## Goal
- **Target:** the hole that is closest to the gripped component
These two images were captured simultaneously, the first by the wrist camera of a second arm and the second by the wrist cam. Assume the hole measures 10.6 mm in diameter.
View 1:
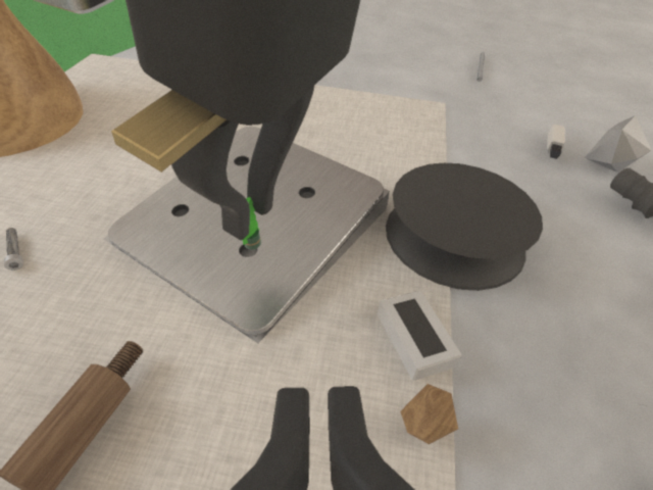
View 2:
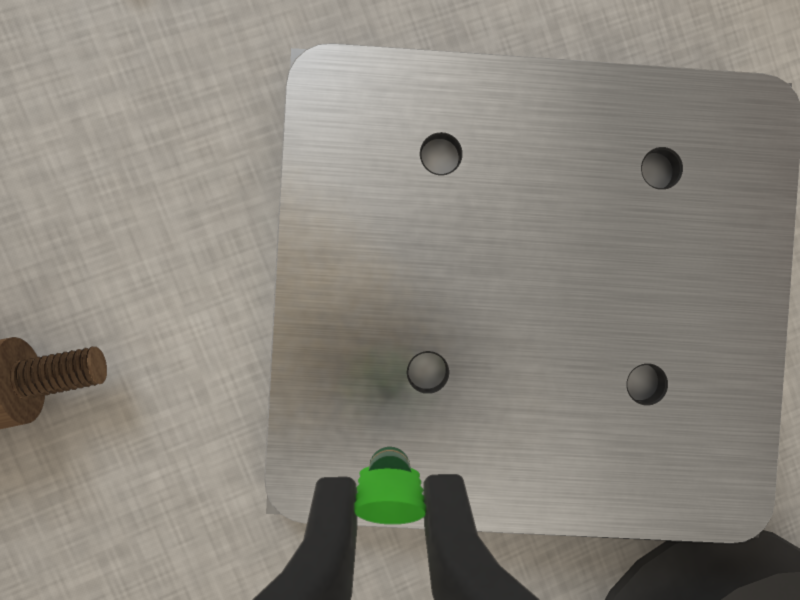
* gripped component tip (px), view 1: x=253, y=243
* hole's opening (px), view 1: x=248, y=249
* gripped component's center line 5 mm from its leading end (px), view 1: x=251, y=237
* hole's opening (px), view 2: x=428, y=372
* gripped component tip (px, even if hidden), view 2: x=389, y=467
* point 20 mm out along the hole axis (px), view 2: x=434, y=385
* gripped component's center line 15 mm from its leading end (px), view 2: x=389, y=488
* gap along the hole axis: 27.5 mm
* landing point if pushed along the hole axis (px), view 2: x=389, y=433
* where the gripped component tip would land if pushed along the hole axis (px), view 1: x=259, y=273

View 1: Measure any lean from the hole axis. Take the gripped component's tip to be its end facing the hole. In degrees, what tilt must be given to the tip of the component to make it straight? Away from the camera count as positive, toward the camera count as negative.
+2°

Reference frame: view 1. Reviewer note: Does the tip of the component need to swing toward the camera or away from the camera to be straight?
The tip needs to swing 2° away from the camera.

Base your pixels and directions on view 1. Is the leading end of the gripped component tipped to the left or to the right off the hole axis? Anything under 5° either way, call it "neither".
neither

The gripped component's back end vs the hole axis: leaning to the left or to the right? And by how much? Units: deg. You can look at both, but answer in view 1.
2° left

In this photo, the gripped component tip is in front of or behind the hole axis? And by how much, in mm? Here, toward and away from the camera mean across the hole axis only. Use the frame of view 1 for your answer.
19.5 mm in front

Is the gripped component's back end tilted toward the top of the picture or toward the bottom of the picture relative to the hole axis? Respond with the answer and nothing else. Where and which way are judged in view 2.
up

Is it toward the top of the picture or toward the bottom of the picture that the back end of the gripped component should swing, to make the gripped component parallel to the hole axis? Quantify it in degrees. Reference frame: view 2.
3° down
